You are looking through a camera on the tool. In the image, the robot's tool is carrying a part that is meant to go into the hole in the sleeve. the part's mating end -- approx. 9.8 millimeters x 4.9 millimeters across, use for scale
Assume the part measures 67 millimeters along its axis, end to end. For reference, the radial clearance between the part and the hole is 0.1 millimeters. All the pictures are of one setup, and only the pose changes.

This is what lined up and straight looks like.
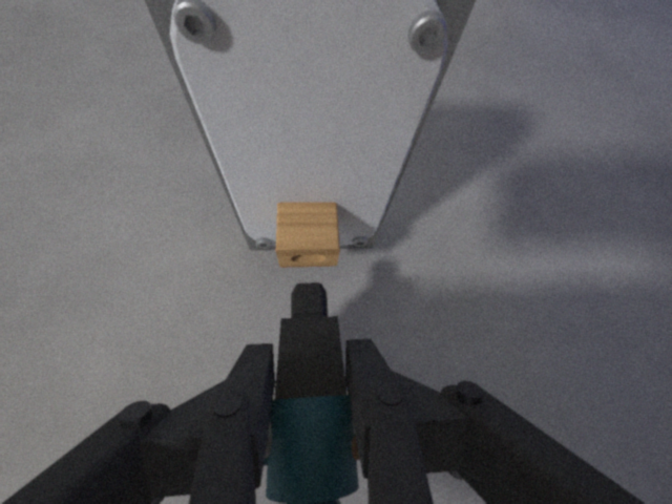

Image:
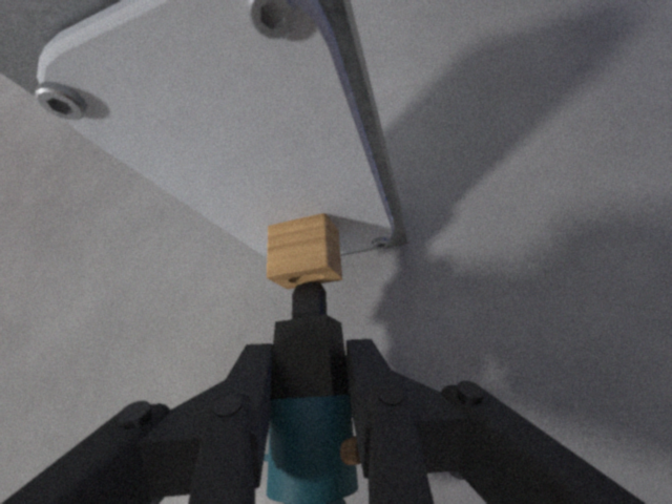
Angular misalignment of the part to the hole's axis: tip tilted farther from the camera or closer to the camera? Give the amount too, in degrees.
farther, 1°
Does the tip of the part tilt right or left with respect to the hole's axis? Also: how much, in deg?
right, 1°
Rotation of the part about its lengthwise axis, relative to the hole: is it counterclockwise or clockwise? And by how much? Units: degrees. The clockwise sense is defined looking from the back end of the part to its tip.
counterclockwise, 2°
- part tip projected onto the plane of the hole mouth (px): [308, 281]
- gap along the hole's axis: 0.9 mm

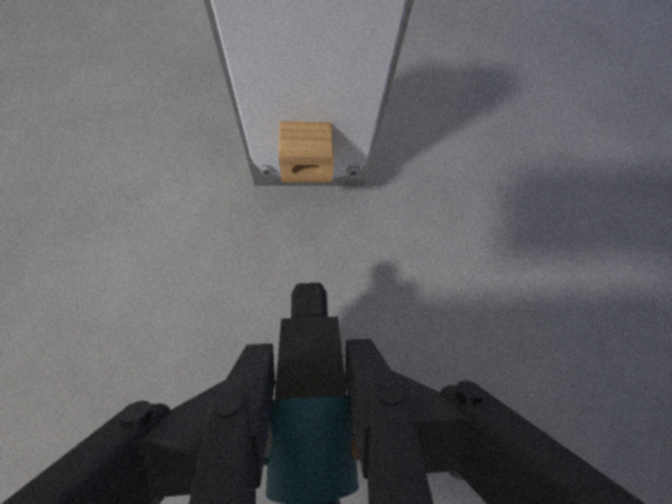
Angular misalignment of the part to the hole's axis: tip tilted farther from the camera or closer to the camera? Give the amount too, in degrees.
0°
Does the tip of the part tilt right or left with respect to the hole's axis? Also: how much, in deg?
0°
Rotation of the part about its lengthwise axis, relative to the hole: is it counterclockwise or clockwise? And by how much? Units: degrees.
0°
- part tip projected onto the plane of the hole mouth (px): [306, 170]
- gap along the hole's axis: 39.4 mm

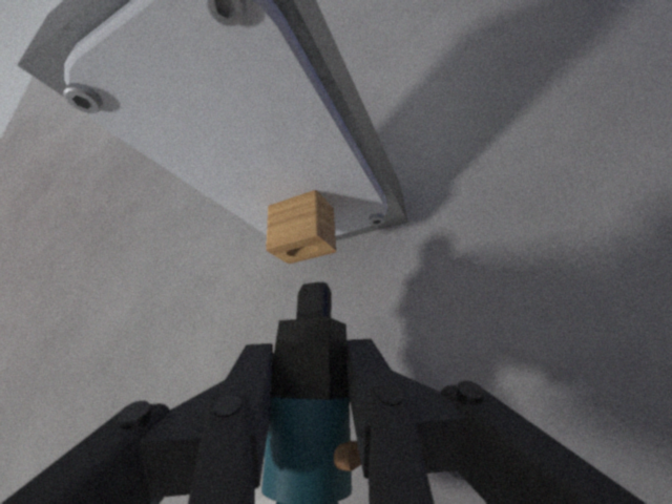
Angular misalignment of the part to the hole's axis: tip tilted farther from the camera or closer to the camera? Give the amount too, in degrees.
closer, 2°
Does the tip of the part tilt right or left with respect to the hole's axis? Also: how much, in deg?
right, 4°
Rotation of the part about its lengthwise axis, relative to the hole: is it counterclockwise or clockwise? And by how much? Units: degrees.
clockwise, 1°
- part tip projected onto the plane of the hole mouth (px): [313, 247]
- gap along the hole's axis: 11.1 mm

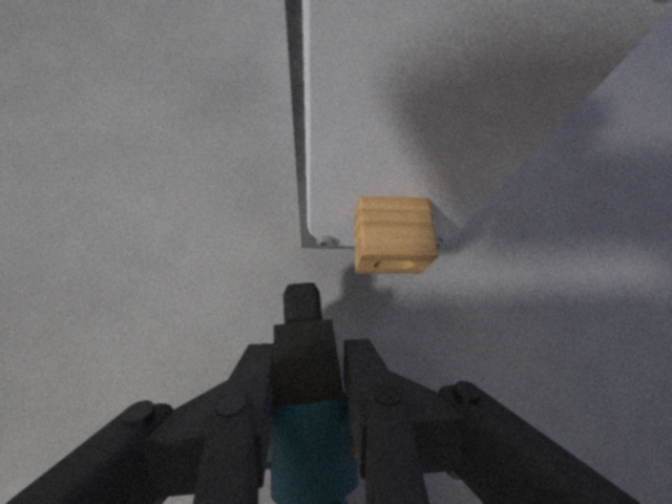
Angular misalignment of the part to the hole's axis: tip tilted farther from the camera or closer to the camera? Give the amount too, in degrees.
closer, 7°
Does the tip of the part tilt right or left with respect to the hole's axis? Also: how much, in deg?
left, 5°
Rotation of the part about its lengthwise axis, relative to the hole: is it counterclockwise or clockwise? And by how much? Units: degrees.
0°
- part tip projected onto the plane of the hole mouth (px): [300, 279]
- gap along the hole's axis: 1.4 mm

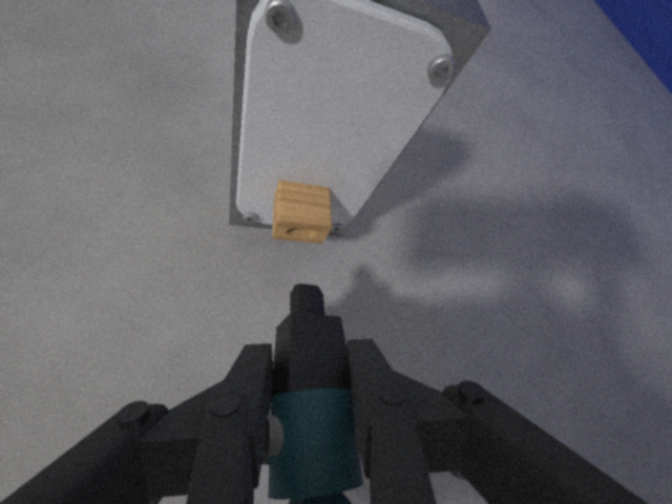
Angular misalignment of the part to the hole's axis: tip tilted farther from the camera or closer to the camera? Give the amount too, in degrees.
farther, 7°
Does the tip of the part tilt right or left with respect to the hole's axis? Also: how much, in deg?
left, 2°
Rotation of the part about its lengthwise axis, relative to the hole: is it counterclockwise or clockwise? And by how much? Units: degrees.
clockwise, 10°
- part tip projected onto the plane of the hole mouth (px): [305, 225]
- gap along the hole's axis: 20.0 mm

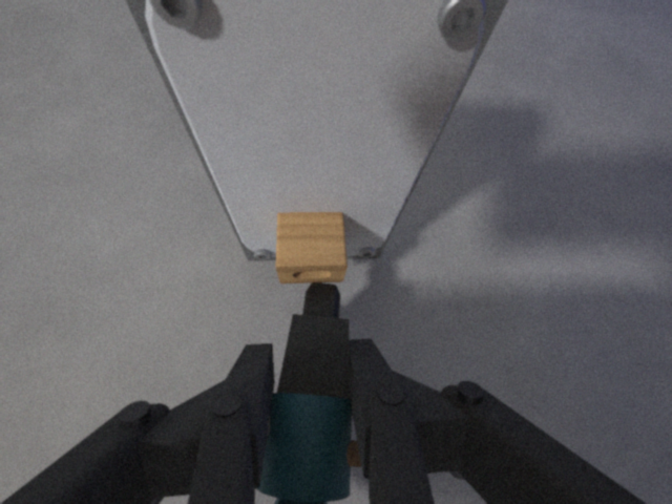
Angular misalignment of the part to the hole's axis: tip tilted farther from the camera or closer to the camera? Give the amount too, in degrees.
farther, 2°
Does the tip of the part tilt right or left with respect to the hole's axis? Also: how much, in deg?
right, 8°
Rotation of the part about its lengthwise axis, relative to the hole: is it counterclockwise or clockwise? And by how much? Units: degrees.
0°
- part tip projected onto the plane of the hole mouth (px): [323, 283]
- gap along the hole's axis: 0.6 mm

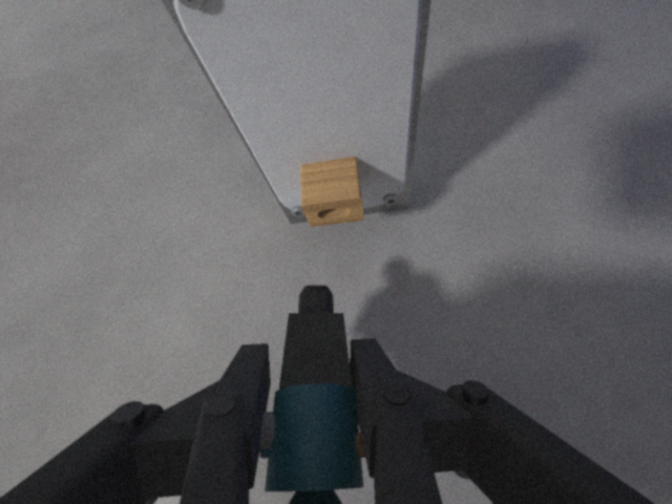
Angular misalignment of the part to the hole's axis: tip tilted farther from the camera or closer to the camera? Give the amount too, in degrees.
farther, 11°
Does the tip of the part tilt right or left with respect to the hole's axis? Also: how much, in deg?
right, 1°
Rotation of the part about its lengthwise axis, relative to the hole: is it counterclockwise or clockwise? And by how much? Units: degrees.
clockwise, 13°
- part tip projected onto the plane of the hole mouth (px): [314, 224]
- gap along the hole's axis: 21.0 mm
